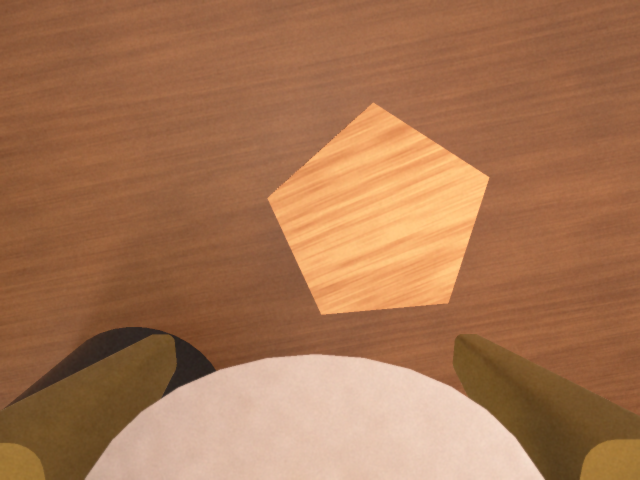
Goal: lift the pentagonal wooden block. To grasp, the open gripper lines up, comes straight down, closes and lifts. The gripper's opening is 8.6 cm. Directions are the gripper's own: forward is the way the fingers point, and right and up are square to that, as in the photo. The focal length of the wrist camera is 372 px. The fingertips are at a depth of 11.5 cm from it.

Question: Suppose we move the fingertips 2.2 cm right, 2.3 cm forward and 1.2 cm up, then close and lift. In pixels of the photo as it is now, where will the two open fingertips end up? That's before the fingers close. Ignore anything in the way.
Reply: (257, 288) and (493, 288)

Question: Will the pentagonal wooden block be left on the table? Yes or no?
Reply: No

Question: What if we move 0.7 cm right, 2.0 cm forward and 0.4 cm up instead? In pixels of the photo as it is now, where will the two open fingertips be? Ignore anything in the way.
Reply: (216, 313) and (455, 312)
